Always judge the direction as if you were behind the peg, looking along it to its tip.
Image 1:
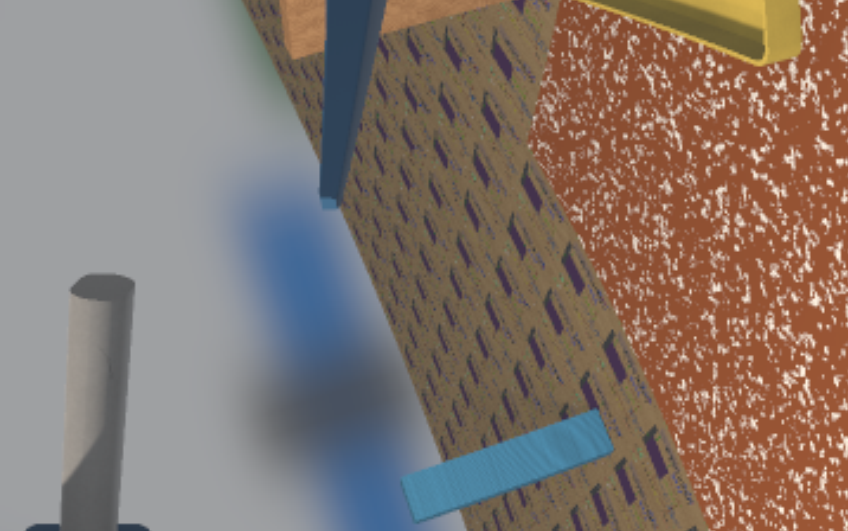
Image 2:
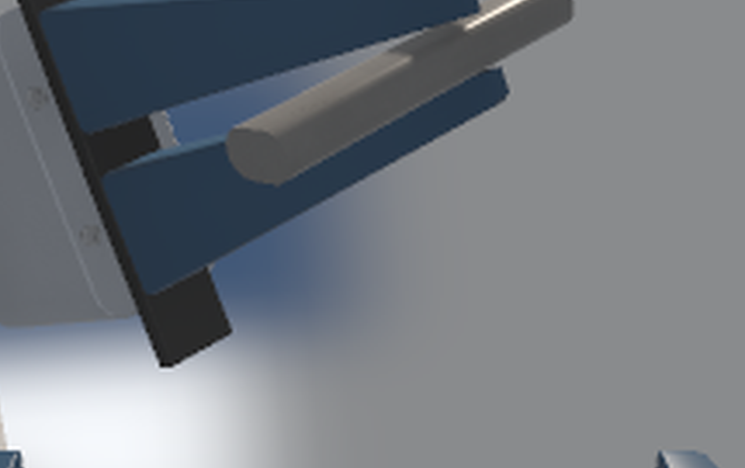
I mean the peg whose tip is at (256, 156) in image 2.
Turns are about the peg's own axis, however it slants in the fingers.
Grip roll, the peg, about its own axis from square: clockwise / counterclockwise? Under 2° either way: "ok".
Counterclockwise
